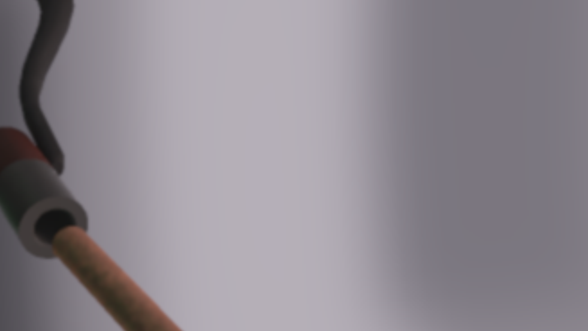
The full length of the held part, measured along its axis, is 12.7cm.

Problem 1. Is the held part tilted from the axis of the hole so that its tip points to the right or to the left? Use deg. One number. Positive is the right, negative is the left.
-4
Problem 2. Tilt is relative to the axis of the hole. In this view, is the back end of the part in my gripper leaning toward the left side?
No
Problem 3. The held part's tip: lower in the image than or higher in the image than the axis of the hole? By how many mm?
2.6 mm higher
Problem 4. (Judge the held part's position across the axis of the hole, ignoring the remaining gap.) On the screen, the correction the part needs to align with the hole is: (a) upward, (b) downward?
(b) downward
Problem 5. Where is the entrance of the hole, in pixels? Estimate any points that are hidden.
(54, 227)
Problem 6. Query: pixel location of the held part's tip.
(69, 243)
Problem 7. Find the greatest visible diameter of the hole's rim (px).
40
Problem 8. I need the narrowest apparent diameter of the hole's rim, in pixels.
33
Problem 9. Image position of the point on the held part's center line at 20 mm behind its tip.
(112, 288)
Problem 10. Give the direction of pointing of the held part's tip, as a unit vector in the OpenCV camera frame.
[-0.60, -0.34, 0.72]
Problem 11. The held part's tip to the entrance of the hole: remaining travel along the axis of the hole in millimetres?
12.0 mm
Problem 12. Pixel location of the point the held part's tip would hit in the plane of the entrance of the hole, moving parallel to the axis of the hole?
(50, 216)
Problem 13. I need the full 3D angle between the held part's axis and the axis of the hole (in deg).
4
